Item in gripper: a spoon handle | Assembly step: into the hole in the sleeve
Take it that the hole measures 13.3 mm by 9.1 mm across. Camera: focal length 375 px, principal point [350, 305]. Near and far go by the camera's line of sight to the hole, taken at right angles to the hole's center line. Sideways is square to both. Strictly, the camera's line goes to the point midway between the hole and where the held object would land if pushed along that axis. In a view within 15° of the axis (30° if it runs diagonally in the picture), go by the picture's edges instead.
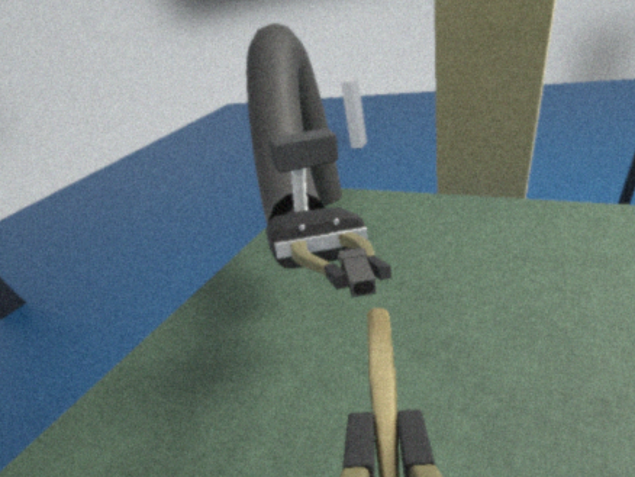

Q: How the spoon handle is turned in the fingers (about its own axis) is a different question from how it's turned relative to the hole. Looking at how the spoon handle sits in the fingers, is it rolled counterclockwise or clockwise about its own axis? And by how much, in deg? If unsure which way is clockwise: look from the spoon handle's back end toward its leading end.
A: clockwise, 9 degrees
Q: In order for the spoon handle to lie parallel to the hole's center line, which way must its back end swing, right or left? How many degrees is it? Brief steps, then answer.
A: Leading end at [377, 311]
50 mm back along its center line: [381, 369]
If it were straight, that would be at [400, 368]
The difference has a component of 17.9 px left
At about 2.26 px/mm, that's 17.9 / 2.26 = 7.9 mm
Its back end leans asin(7.9 / 50) = 9° that way, so its leading end points right
Answer: right, 9 degrees
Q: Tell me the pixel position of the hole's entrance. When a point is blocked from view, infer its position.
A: [363, 288]
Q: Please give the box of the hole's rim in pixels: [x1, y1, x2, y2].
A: [353, 281, 374, 295]
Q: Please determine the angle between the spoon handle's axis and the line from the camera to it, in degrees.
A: 31 degrees
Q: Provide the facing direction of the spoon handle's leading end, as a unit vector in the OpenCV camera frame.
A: [0.03, -0.50, 0.86]
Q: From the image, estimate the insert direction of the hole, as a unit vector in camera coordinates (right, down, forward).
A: [-0.14, -0.49, 0.86]
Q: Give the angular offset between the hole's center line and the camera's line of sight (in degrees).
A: 29 degrees
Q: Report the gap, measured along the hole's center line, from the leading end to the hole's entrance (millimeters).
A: 29.8 mm
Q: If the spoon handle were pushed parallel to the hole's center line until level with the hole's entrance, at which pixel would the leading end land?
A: [367, 287]
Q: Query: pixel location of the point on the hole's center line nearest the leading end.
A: [372, 312]
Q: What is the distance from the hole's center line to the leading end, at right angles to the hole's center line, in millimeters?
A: 2.7 mm
